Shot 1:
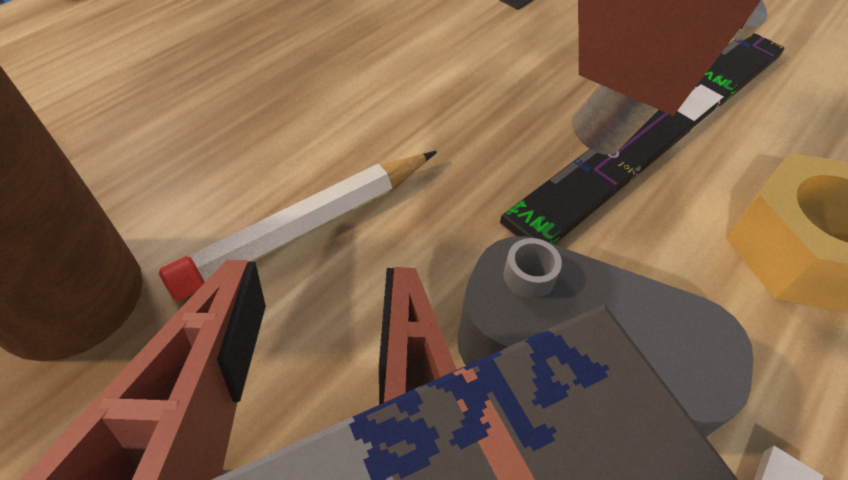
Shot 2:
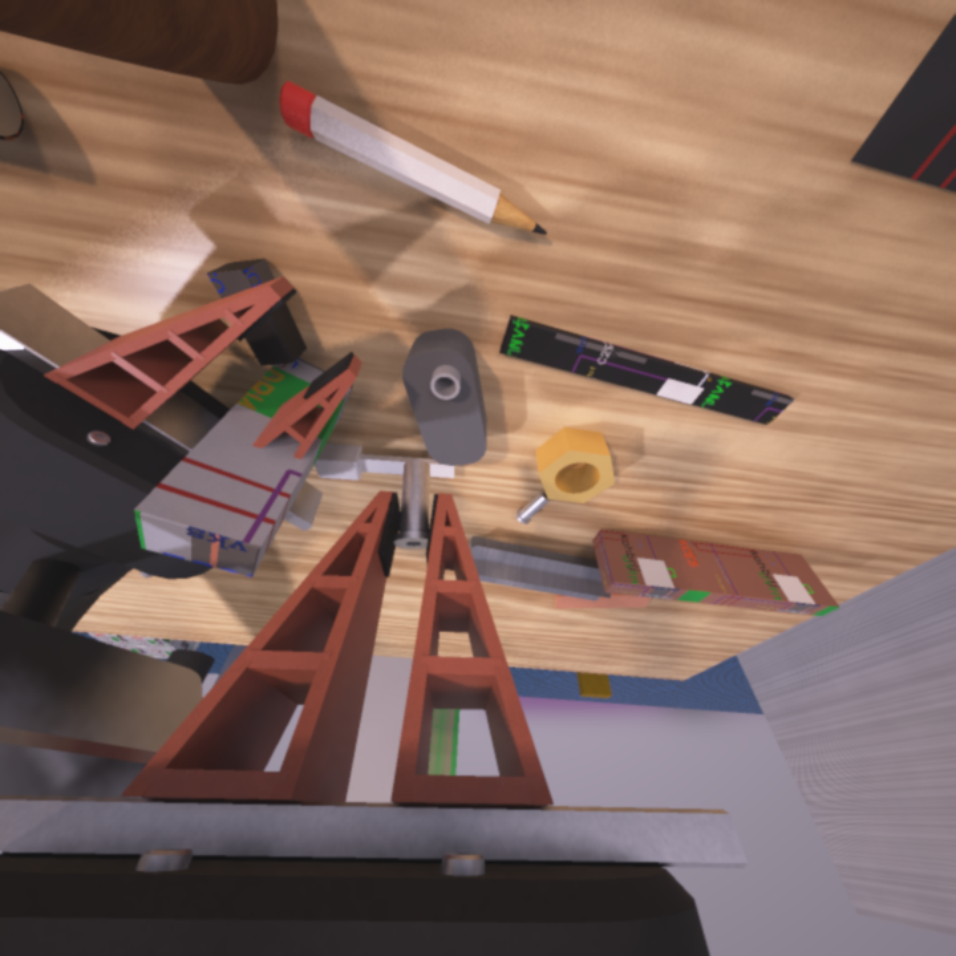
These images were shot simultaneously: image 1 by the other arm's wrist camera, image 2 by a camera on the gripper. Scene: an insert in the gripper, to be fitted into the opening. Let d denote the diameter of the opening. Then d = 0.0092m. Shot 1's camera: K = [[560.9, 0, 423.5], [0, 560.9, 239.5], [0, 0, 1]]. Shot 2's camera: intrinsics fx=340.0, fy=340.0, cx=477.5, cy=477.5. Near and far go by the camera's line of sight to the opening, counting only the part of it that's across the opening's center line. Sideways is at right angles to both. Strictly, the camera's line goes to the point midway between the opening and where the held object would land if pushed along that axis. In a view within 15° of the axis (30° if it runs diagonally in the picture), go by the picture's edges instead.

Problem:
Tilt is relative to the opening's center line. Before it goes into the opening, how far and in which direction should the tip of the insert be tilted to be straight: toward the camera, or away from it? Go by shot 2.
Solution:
16° away from the camera
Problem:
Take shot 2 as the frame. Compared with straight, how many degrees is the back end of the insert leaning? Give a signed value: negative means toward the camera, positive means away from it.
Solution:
+16°
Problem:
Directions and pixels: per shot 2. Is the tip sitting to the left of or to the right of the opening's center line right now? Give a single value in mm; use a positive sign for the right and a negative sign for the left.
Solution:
-4.0
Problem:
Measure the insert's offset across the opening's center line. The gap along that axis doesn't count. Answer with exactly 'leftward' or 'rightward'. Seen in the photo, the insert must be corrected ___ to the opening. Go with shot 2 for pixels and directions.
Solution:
rightward
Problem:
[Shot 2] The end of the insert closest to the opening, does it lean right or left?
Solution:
It leans left.
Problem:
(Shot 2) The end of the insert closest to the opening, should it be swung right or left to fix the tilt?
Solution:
It should be swung right.
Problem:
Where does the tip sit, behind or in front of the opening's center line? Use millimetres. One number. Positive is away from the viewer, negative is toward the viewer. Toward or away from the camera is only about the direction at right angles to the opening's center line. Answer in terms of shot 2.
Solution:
+5.1
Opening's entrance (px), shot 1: x=534, y=259
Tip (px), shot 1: x=596, y=131
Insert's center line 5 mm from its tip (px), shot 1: x=615, y=110
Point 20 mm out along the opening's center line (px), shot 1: x=553, y=202
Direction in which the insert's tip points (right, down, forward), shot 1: [-0.32, 0.48, 0.82]
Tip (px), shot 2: x=417, y=466
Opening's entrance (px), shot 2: x=445, y=386
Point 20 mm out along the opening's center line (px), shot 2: x=439, y=414
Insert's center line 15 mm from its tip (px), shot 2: x=415, y=508
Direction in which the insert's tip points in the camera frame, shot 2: [-0.04, -0.89, 0.46]
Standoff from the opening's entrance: 44.8 mm
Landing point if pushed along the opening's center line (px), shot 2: x=433, y=394
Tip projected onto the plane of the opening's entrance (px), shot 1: x=540, y=283
